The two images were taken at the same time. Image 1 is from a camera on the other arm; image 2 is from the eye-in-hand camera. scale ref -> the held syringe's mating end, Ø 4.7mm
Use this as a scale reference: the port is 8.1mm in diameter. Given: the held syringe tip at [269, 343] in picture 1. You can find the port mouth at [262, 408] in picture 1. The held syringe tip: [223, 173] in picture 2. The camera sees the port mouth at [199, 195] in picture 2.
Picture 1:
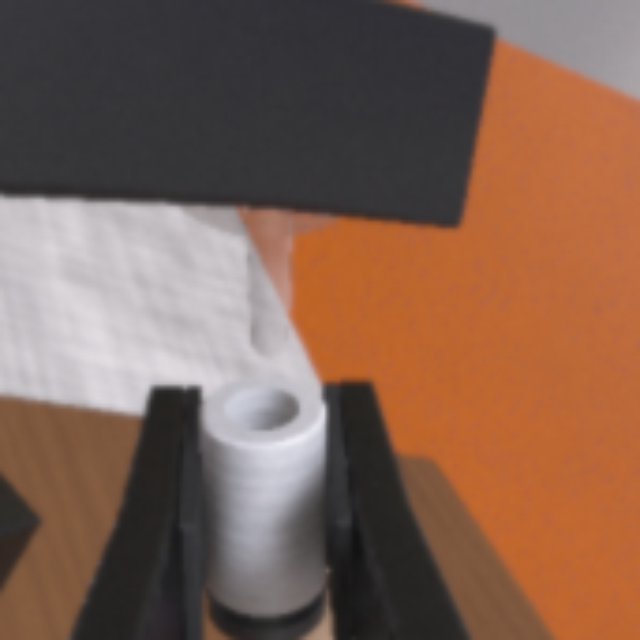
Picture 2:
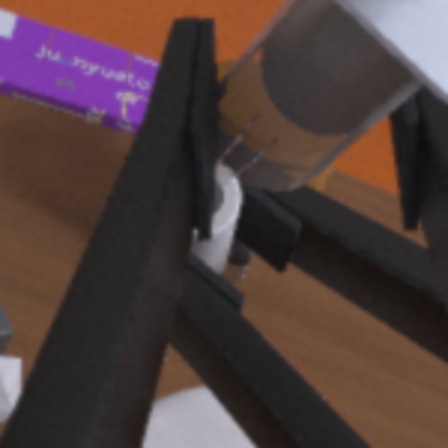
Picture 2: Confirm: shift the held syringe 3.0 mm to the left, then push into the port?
Not yet. Tilt the held syringe's back end 14° to the left and 7° away from the viewer, pivoting on its tip. Then make that move, and push it straight in.

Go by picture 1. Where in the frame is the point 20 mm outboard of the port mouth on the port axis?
[258, 239]

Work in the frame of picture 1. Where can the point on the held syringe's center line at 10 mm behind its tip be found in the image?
[268, 271]

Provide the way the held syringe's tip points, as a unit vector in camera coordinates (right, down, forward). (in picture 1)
[0.00, 0.82, 0.57]

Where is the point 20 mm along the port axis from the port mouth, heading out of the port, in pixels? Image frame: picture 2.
[211, 132]

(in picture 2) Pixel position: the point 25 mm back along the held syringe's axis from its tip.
[277, 117]

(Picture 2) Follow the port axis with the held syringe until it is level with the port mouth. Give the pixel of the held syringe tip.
[217, 202]

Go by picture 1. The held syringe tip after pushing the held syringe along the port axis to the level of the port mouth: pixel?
[271, 423]
